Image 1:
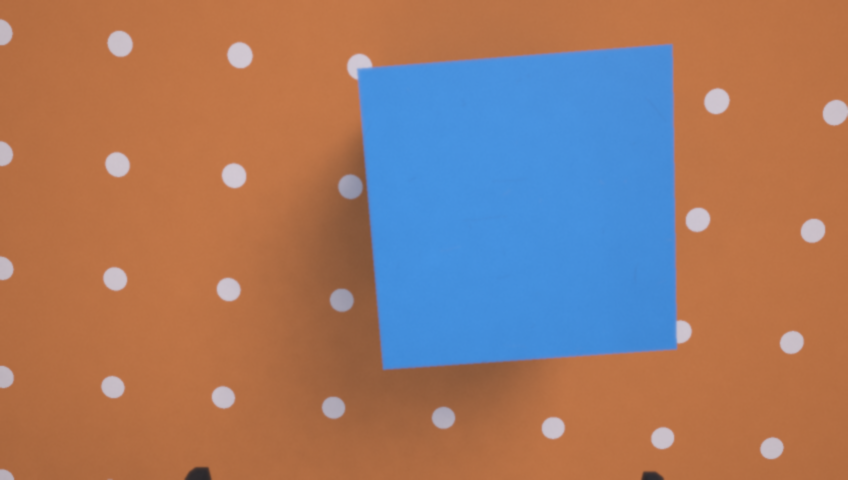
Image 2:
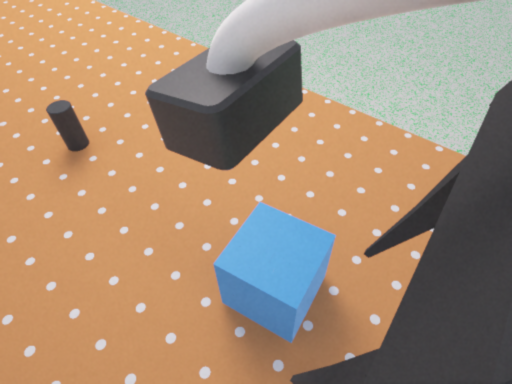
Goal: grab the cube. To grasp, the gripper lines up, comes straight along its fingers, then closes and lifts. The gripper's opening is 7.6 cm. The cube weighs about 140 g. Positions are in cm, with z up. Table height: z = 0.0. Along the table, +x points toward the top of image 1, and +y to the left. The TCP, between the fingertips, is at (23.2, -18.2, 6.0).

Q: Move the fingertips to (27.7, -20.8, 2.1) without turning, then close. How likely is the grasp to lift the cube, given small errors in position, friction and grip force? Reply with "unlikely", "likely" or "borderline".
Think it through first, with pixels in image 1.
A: Open fingertips: (373, 202) and (694, 205)
Their height above the table: 2.1 cm
Way in: clear.
The fingers overlap it by 3.6 cm from their tips.
Width at the pads: 5.4 cm
Once gripped, the pads press on it head-on.
Weight: about 140 g
Center of mass: (501, 203)
The pads can hold that.
Answer: likely

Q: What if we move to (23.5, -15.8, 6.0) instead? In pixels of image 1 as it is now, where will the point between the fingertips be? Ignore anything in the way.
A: (290, 457)

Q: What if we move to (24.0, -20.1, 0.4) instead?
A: (493, 334)

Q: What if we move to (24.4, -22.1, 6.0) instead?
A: (650, 412)
